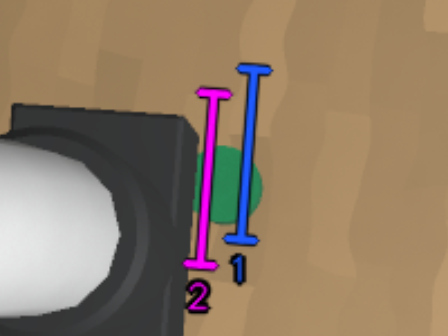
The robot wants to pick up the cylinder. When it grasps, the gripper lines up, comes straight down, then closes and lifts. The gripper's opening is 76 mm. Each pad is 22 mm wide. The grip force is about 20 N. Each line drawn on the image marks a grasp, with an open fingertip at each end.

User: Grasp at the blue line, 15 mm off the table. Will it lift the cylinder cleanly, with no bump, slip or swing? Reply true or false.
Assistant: true
